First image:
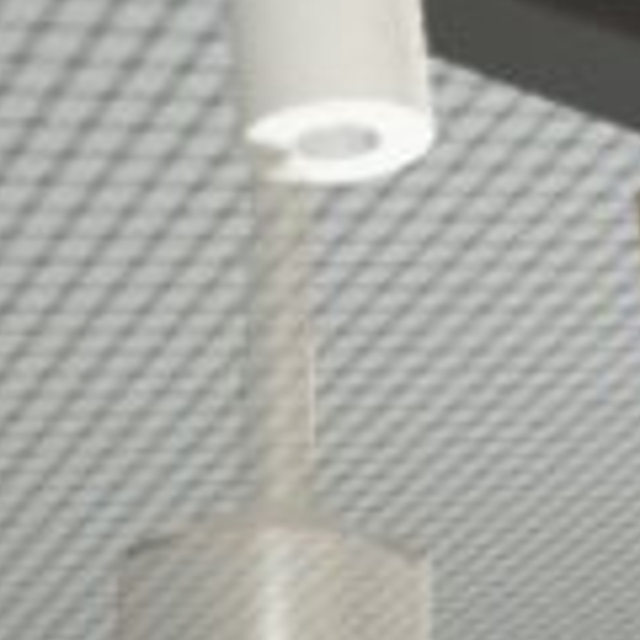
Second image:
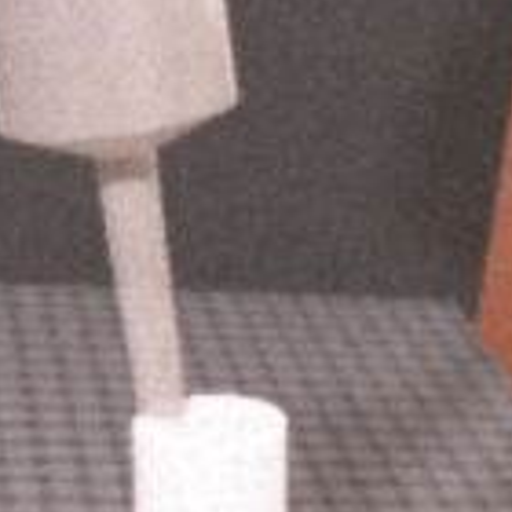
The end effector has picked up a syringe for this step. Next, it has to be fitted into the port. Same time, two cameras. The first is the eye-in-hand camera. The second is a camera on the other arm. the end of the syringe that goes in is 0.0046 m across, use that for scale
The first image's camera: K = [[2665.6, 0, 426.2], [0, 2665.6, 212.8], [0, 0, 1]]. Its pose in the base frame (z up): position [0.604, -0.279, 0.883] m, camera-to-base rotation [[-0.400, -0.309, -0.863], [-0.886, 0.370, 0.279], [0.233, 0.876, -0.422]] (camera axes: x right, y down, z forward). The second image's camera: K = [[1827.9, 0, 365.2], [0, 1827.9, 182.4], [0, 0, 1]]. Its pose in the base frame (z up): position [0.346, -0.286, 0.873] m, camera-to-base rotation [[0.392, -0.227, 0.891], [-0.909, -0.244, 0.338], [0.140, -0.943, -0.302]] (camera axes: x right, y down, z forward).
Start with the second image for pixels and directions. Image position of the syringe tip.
[161, 406]

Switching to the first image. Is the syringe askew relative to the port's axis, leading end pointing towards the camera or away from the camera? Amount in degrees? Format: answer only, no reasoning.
4° towards

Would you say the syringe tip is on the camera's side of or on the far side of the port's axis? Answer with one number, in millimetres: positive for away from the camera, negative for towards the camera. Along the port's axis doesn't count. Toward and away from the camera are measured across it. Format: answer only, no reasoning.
2.1

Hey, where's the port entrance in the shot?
[336, 143]

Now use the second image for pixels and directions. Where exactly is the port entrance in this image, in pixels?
[209, 423]

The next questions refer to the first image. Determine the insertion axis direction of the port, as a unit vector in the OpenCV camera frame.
[-0.10, -0.92, 0.38]

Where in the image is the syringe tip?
[282, 176]

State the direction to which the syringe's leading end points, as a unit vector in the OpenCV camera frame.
[0.00, -0.95, 0.31]

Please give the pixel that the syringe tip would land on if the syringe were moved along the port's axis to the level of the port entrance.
[280, 161]

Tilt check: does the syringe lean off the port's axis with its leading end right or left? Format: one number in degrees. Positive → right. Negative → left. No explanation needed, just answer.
6

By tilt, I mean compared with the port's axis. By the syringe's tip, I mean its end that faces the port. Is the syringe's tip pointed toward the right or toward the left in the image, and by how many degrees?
Toward the right, 6°

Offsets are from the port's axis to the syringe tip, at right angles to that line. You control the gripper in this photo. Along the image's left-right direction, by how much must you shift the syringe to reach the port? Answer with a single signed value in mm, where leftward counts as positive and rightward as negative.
-3.5 mm

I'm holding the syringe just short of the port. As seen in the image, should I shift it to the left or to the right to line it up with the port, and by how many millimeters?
To the right, 3.5 mm

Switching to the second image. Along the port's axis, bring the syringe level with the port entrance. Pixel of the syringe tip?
[161, 418]

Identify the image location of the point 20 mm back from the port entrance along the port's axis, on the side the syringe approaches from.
[205, 180]

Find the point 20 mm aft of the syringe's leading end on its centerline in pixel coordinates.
[125, 163]

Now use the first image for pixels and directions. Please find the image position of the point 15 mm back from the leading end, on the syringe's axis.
[277, 412]

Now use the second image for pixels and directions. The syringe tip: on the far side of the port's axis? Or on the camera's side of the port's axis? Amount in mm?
1.5 mm to the far side
